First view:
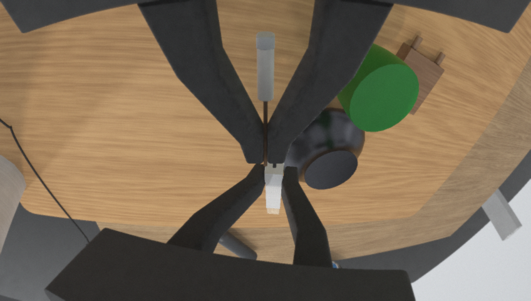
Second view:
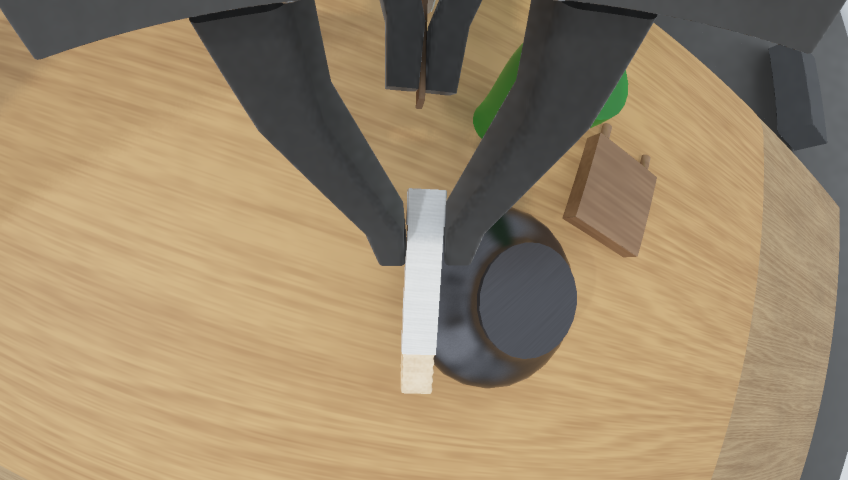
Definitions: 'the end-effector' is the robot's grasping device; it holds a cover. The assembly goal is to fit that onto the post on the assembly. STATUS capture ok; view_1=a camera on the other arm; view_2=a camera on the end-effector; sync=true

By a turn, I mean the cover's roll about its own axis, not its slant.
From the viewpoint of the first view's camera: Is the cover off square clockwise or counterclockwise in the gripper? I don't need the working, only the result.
counterclockwise
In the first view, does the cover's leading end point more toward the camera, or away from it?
toward
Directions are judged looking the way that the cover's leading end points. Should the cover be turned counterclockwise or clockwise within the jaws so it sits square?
counterclockwise
